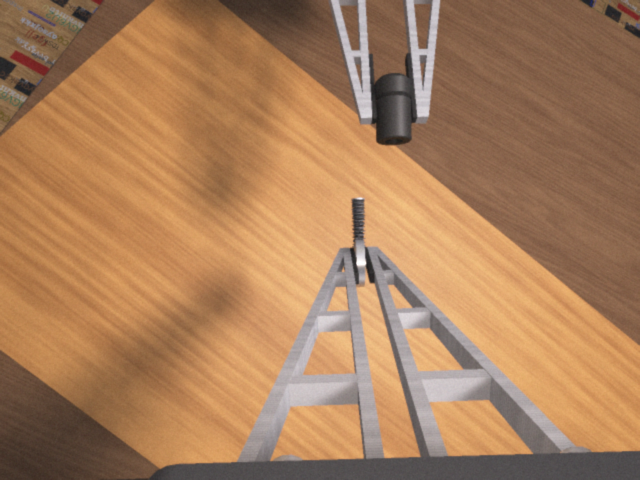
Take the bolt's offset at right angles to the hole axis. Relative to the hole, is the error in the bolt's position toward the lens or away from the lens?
Away from the lens
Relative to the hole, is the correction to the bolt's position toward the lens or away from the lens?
Toward the lens
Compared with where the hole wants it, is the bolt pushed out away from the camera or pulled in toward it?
Pushed out
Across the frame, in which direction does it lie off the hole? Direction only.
left
